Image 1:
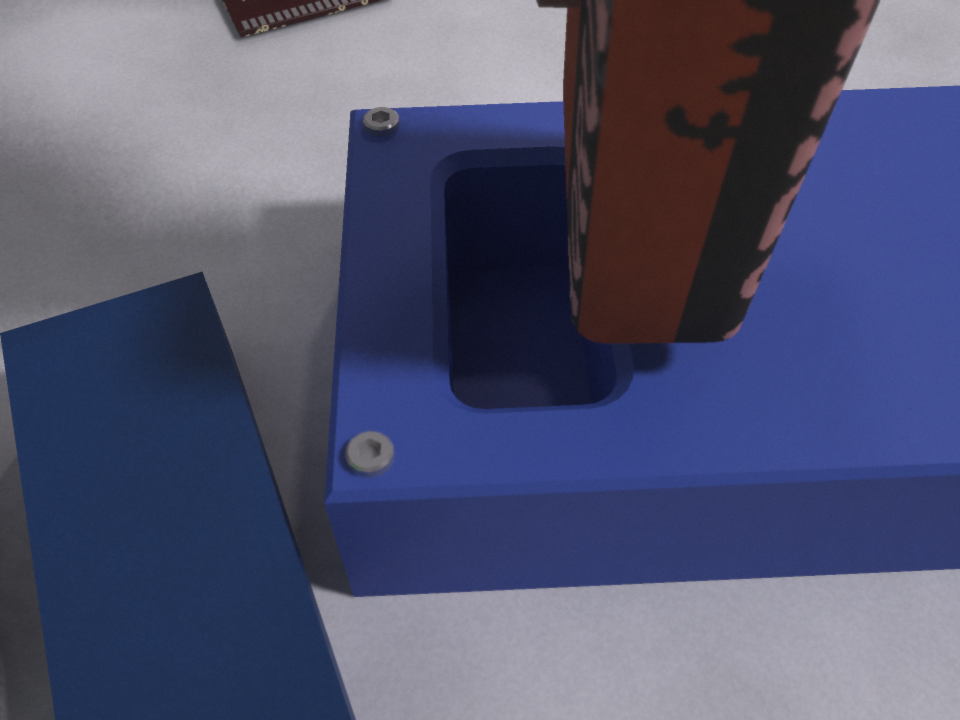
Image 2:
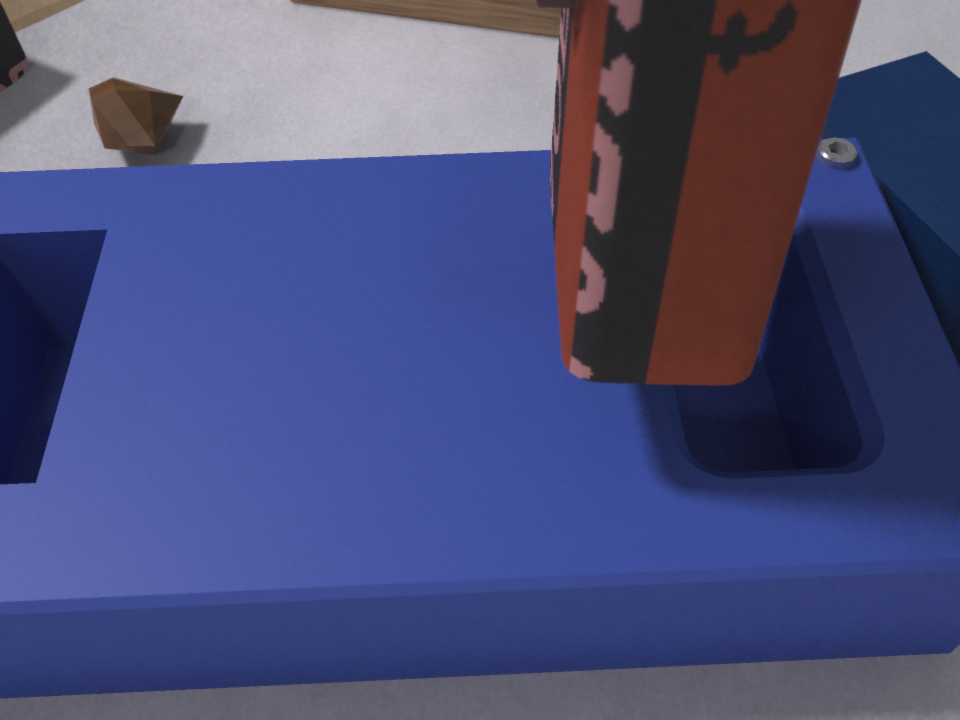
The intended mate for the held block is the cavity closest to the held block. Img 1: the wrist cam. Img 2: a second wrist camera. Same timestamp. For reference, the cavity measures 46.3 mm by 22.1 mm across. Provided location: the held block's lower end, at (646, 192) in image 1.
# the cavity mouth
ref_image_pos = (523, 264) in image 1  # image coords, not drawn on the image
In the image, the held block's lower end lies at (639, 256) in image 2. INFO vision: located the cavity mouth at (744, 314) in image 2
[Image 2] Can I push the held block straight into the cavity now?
No. Swing the held block's top 10 degrees toward the viewer, pivoting on its bottom. Roll it 4 degrees anticlockwise, as seen from its top. Move the held block 15 mm to the right and 6 mm away from the viewer. Then push it straight in.
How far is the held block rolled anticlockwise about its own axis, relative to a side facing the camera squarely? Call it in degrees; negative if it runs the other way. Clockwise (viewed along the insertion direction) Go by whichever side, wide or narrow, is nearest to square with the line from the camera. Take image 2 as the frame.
11
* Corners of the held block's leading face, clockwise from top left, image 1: (562, 66), (709, 63), (746, 342), (571, 343)
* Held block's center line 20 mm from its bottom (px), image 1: (667, 82)
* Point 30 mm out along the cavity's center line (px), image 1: (529, 87)
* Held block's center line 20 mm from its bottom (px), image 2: (662, 109)
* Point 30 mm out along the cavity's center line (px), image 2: (803, 138)
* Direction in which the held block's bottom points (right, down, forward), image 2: [-0.01, 0.73, 0.68]
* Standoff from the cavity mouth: 13 mm
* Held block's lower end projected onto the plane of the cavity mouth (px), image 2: (627, 321)
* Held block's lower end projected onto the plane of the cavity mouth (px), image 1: (635, 258)
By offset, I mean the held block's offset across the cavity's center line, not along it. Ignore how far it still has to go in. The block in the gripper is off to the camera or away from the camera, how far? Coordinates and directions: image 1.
Away from the camera, 3 mm.
